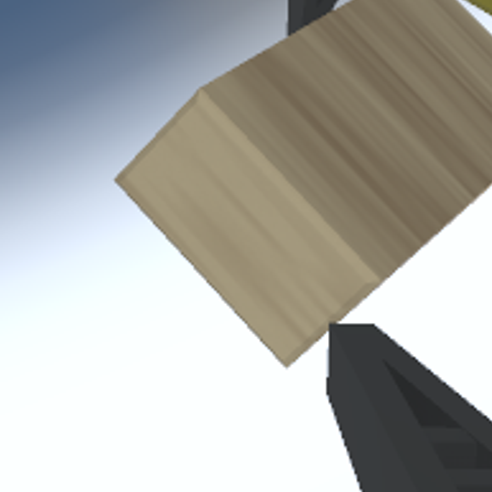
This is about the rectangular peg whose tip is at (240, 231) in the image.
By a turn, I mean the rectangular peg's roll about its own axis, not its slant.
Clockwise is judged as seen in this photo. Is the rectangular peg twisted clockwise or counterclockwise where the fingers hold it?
Clockwise

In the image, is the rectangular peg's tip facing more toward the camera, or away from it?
Toward

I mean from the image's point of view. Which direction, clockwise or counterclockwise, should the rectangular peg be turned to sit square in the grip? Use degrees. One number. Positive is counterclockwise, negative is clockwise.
11
